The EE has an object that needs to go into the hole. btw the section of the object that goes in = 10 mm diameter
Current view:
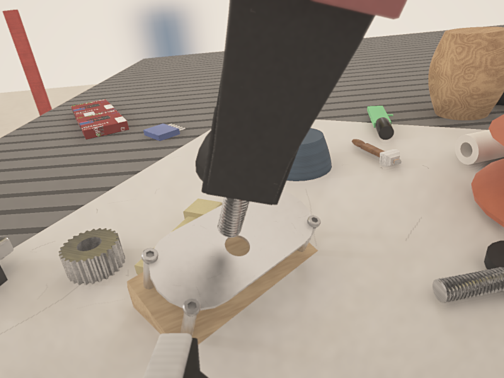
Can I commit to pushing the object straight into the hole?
No. Move the object 5.3 mm to the right and 1.5 mm away from the viewer. Then guide it straight in.

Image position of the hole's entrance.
(237, 245)

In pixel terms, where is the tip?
(229, 228)

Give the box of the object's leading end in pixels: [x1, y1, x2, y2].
[217, 219, 240, 237]

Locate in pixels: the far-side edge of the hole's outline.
(240, 235)

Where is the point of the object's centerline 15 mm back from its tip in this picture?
(235, 203)

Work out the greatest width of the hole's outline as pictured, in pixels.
26 px

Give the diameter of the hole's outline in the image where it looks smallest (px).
21 px

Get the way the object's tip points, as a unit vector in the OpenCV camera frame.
[-0.20, 0.69, 0.69]

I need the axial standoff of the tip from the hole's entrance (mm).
11.4 mm

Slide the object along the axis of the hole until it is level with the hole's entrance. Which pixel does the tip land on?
(224, 244)

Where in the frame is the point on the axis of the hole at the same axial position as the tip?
(242, 229)
